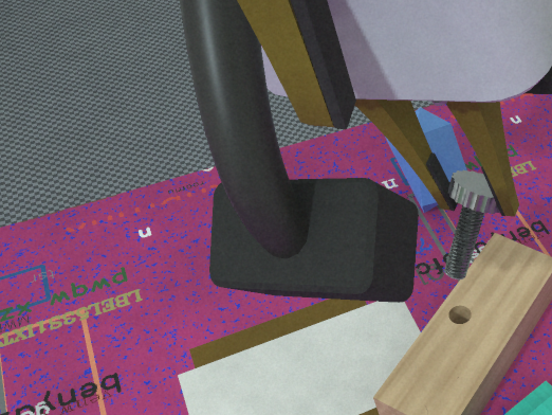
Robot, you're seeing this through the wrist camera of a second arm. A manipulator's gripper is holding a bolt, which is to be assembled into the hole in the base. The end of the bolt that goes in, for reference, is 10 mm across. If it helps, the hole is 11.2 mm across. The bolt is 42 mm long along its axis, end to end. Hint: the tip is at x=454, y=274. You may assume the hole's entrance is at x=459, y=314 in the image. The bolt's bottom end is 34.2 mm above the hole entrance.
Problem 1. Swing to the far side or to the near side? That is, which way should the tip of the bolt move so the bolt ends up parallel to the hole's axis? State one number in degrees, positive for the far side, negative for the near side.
20
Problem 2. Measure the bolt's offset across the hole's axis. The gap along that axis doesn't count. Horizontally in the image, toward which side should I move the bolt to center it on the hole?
The right.
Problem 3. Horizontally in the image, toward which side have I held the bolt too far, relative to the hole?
The left.
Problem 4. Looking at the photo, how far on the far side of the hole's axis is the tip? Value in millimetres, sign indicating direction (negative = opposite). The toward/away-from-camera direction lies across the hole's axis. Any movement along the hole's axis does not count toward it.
-3
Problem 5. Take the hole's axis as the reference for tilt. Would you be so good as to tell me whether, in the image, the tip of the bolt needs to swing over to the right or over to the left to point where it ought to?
It needs to swing 17° over to the right.
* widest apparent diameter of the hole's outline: 23 px
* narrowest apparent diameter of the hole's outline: 18 px
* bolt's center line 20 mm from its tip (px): x=466, y=233
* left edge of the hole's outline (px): x=448, y=315
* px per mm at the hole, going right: 2.0
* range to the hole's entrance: 29.2 cm
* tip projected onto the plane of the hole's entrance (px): x=457, y=319
